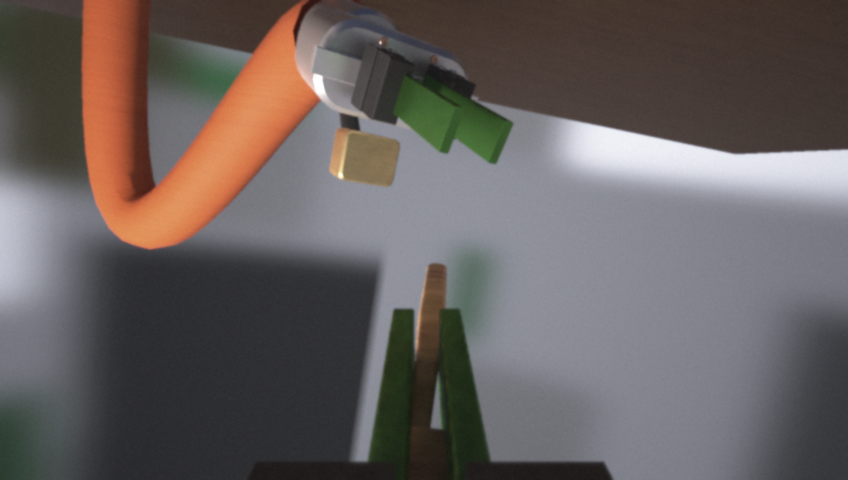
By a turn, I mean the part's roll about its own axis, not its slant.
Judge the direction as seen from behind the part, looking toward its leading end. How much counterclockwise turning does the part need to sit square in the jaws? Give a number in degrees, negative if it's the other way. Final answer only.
+5
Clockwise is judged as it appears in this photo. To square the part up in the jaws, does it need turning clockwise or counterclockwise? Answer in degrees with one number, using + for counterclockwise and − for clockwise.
+5
